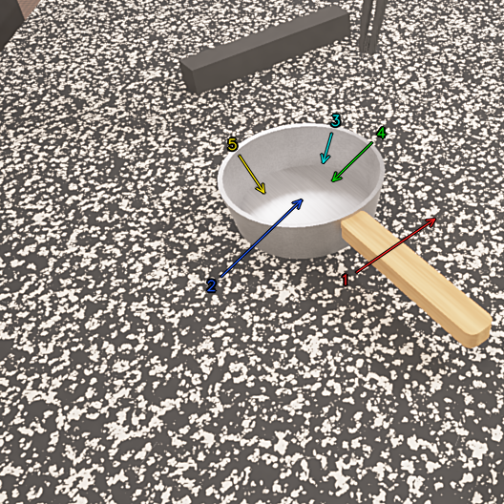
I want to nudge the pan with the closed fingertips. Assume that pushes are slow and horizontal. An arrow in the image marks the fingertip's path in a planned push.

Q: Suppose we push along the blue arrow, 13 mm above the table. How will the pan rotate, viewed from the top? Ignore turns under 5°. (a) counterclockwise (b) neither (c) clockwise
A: c
